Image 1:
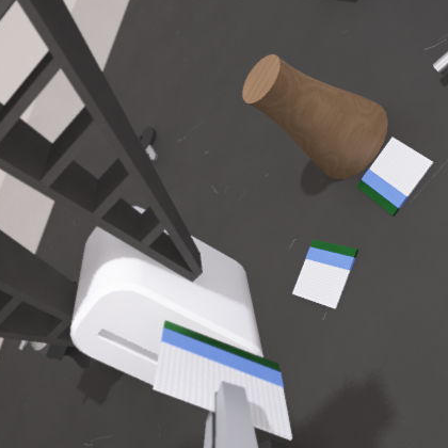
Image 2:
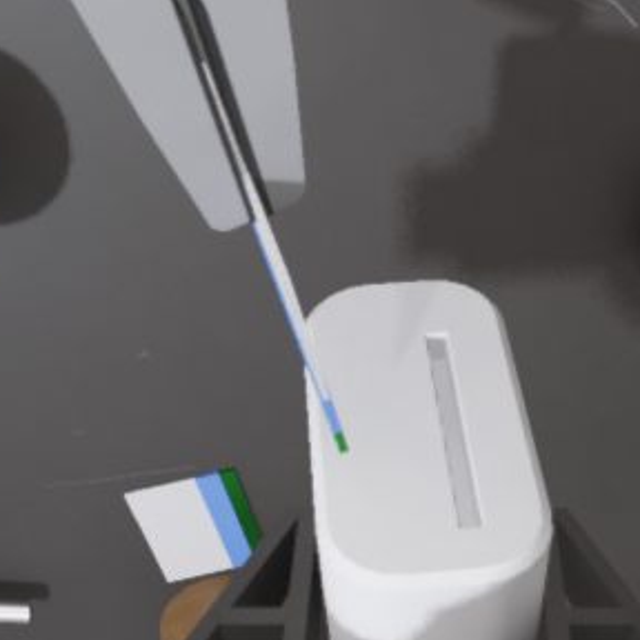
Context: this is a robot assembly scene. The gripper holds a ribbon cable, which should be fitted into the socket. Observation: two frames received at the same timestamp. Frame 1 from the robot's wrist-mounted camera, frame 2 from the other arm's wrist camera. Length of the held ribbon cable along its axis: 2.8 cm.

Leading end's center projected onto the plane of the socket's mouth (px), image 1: (220, 330)
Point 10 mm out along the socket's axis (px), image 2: (454, 355)
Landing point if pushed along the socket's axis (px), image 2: (308, 381)
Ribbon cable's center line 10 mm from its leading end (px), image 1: (222, 366)

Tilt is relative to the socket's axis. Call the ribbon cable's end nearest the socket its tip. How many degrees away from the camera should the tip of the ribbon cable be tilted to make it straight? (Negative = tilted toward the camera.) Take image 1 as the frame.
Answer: -13°

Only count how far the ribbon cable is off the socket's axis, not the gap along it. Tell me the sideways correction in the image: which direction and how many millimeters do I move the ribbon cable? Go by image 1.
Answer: Left, 17 mm

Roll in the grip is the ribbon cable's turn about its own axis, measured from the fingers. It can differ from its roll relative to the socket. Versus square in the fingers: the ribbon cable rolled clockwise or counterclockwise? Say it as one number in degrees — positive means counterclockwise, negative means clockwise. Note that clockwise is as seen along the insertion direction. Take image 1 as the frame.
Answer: -4
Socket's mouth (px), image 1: (153, 358)
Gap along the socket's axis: 5 mm

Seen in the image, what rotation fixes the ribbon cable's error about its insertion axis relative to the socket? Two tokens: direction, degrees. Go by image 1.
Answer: clockwise 12
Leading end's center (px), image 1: (221, 343)
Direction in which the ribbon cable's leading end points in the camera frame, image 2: [0.11, 0.43, 0.90]
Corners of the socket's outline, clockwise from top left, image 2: (427, 335), (445, 333), (482, 525), (461, 527)
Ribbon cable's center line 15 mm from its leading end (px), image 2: (274, 260)

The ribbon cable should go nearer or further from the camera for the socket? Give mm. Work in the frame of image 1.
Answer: Further, 7 mm.
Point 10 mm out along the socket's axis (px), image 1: (153, 388)

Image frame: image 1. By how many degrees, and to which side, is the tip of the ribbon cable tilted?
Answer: 4° to the right
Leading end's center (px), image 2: (305, 350)
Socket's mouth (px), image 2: (452, 422)

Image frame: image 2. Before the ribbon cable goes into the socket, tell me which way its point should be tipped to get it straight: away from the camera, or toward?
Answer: Toward

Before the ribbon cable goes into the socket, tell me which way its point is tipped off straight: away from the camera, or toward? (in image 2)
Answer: Away

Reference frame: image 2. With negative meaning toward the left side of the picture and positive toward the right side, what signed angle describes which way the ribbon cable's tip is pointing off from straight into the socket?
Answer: +7°

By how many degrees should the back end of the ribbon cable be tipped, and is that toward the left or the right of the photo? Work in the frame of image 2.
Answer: 7°, toward the right.

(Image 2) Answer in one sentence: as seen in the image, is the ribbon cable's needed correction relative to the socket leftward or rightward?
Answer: Its needed correction is rightward.
